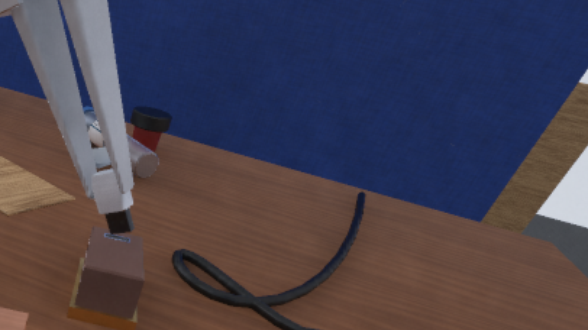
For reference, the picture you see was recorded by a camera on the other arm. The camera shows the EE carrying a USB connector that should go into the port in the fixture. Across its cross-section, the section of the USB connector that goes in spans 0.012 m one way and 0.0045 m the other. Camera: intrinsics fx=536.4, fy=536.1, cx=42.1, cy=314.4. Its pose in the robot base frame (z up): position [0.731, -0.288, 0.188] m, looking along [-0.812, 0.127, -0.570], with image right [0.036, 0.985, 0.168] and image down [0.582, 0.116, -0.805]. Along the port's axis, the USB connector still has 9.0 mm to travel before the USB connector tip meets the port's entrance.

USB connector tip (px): [122, 231]
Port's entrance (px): [117, 237]
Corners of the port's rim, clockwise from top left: [106, 233], [128, 238], [128, 241], [105, 236]
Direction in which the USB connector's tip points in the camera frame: [0.31, 0.87, 0.37]
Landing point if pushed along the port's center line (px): [118, 248]

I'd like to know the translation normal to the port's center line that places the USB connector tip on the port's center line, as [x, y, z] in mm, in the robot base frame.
[-14.9, 2.2, -1.5]

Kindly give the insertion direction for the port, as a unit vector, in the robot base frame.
[0.10, -0.02, -0.99]

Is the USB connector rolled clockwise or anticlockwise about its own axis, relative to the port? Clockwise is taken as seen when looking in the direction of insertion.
Clockwise

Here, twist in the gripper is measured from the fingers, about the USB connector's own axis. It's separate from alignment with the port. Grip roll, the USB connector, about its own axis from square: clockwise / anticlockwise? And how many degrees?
Can't tell exactly from this view: probably between 17 deg clockwise and 12 deg anticlockwise. I'd look again from closer, or from another side.

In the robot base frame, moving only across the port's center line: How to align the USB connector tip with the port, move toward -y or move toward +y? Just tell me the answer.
+y

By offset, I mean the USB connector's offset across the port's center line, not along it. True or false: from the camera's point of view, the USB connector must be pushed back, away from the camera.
True

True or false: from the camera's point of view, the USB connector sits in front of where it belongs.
True

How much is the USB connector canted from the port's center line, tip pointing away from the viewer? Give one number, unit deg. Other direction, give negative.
0

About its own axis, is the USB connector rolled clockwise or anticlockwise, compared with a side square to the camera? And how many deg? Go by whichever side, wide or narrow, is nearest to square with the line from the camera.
Hard to tell from this view: somewhere between 43 deg clockwise and 14 deg clockwise. I'd look again from closer, or from another side.
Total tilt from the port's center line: 29 deg
